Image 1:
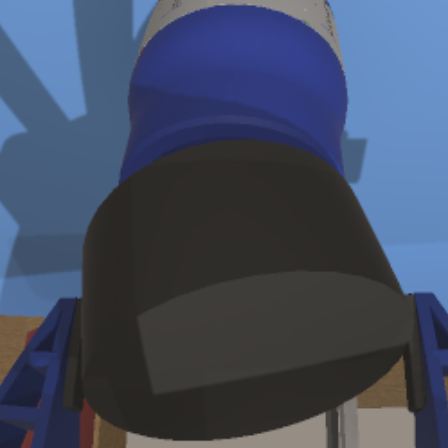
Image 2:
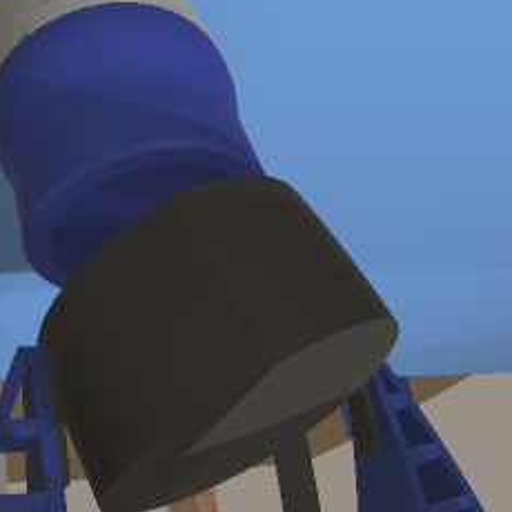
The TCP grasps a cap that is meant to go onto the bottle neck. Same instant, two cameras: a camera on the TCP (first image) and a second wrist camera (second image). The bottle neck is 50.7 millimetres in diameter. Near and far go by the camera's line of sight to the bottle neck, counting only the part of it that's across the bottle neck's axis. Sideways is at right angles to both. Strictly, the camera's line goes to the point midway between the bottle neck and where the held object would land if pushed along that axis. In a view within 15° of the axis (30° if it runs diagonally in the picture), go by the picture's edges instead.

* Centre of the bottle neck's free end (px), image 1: [231, 202]
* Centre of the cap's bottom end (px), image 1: [225, 256]
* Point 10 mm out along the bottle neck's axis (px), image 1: [229, 240]
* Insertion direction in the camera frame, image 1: [-0.01, -0.89, 0.45]
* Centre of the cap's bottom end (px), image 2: [179, 297]
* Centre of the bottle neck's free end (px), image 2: [151, 235]
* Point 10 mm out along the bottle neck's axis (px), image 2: [164, 279]
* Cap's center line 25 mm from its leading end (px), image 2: [250, 420]
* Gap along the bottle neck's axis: 16.1 mm
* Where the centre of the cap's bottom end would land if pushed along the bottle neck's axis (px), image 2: [158, 222]
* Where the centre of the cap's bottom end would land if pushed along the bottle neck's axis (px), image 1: [229, 191]

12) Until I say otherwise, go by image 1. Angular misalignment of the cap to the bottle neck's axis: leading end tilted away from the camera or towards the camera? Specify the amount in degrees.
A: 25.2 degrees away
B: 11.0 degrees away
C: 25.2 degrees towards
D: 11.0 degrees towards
B

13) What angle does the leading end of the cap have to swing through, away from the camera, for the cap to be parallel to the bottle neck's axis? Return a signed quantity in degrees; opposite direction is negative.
-11.0

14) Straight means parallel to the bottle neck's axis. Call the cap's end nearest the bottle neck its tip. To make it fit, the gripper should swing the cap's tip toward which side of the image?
Right

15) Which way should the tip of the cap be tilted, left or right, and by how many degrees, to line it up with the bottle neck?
Right, 11.9 degrees

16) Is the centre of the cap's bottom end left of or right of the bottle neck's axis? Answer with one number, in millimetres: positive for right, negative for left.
-0.7

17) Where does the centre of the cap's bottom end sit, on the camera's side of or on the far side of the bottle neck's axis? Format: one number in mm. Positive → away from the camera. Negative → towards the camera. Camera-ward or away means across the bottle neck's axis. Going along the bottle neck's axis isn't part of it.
-4.1

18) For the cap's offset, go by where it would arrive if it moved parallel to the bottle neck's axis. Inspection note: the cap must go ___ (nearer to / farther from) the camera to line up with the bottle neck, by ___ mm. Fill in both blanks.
Farther from, 4.1 mm

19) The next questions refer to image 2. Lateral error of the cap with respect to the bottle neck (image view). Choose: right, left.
Right
